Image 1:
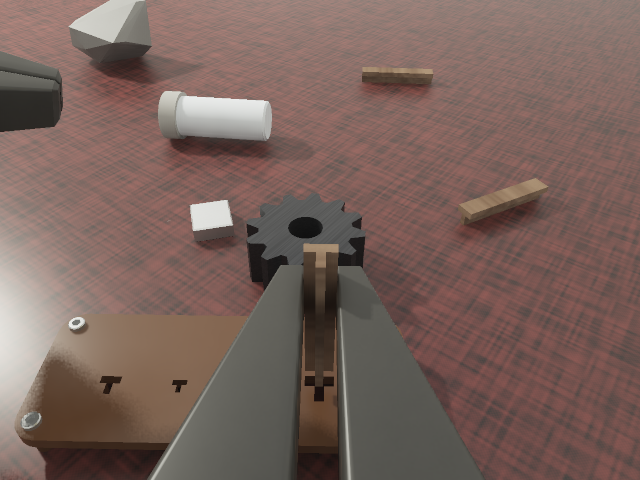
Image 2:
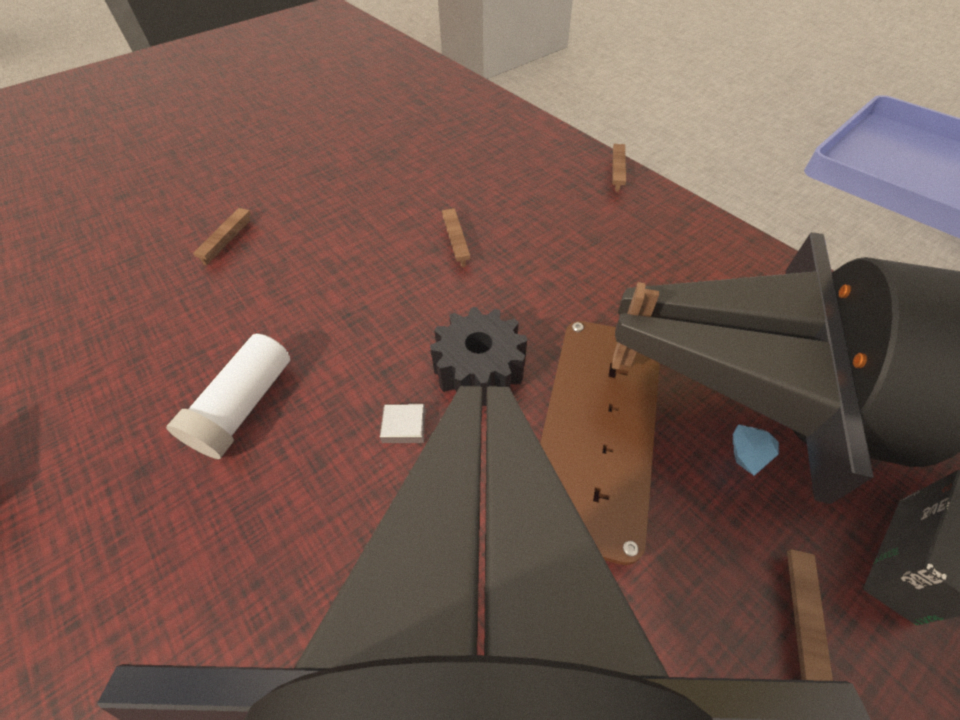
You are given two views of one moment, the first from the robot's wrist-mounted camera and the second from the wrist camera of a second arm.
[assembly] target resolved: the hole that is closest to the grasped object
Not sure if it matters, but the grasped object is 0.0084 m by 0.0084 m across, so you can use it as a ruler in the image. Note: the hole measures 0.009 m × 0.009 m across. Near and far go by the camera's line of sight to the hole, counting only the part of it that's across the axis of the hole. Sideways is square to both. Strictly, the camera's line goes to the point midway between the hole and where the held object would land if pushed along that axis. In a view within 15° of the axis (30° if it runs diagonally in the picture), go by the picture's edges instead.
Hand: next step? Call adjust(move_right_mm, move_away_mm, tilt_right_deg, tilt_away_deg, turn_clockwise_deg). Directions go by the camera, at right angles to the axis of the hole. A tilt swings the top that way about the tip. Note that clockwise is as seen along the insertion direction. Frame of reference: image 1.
adjust(0.1, 0.0, 0, 0, 0)
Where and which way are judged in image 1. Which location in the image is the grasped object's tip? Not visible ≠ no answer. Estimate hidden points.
(319,374)
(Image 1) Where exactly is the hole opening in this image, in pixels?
(319,388)
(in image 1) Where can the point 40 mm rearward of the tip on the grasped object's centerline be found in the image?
(320,276)
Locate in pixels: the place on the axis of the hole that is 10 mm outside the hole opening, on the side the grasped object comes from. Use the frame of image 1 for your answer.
(319,368)
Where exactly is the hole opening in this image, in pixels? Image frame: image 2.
(618,371)
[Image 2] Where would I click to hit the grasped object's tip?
(621,362)
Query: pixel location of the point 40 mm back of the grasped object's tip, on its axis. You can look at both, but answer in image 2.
(643,303)
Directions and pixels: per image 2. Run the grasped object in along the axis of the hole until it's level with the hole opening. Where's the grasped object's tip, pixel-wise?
(618,371)
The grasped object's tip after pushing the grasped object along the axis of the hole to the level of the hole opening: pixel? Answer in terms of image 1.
(318,388)
